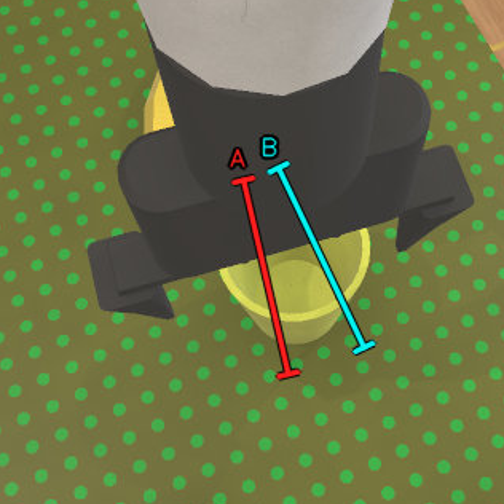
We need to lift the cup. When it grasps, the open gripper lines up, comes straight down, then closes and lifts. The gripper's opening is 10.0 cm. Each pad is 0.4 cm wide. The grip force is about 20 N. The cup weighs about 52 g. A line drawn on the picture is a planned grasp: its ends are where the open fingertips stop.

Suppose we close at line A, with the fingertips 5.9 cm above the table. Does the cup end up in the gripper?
Yes.
